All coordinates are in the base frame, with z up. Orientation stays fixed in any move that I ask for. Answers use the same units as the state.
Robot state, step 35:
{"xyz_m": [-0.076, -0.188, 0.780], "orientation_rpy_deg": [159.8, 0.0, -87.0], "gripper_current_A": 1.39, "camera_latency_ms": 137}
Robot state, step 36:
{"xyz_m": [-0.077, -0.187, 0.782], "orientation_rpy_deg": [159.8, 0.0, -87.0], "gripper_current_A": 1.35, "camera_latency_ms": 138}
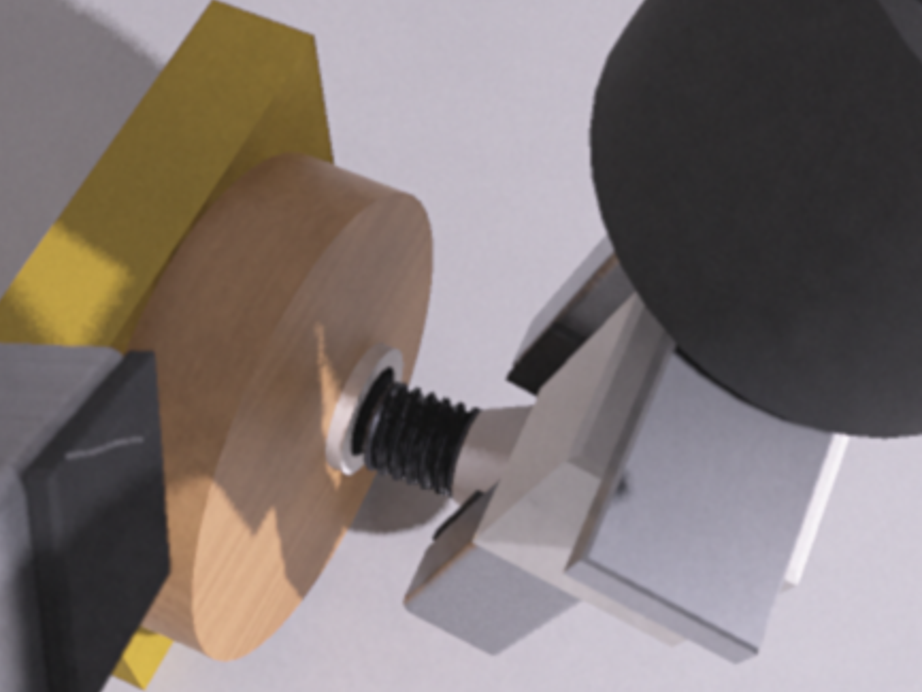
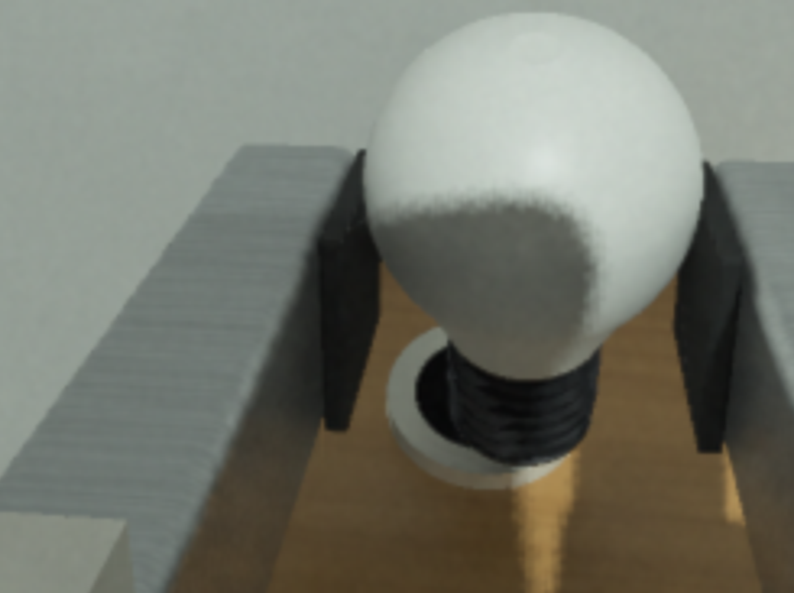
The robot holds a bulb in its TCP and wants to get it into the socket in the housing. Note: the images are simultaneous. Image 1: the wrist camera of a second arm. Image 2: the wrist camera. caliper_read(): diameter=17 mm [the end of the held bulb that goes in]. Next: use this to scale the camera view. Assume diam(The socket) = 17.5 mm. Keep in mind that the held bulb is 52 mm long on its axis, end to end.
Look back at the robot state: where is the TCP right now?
[-0.077, -0.187, 0.782]
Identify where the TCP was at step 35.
[-0.076, -0.188, 0.780]
